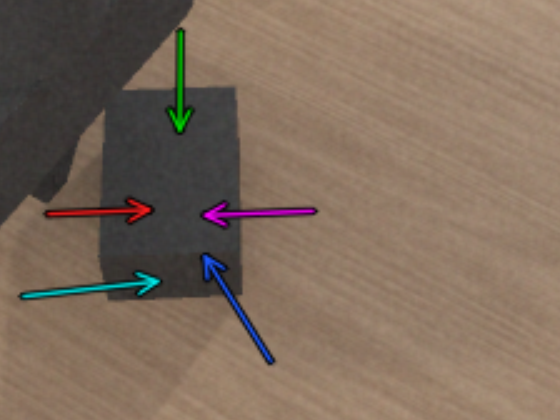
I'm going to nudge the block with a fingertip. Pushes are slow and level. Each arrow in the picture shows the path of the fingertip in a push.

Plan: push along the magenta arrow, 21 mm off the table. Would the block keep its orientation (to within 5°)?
No
